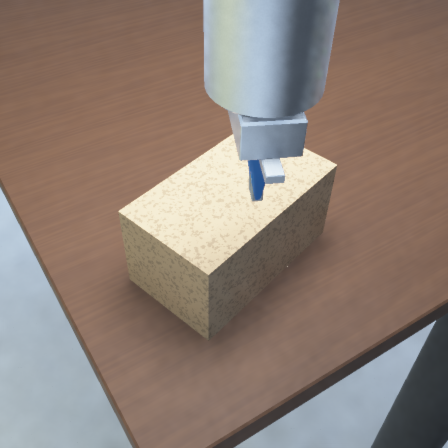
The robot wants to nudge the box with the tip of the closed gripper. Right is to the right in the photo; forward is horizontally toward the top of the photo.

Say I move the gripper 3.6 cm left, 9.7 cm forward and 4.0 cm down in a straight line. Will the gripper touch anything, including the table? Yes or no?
No
